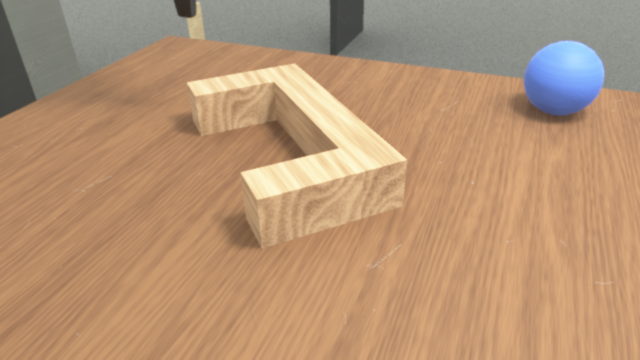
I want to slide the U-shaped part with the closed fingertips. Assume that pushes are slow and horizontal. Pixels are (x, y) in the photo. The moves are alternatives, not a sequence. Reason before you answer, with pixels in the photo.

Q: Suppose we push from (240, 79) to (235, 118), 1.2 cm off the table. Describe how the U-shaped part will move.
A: Center of mass: (297, 133)
Looking along the push, its line passes 4.5 cm right of the center of mass.
Pushing on the right turns it counterclockwise.
Answer: It slides, and turns counterclockwise by about 10° (seen from above).

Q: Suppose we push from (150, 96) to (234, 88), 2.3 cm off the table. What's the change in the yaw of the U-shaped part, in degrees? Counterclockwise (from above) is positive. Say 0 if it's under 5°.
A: Center of mass: (297, 133)
Looking along the push, its line passes 7.1 cm left of the center of mass.
Pushing on the left turns it clockwise.
Answer: -14
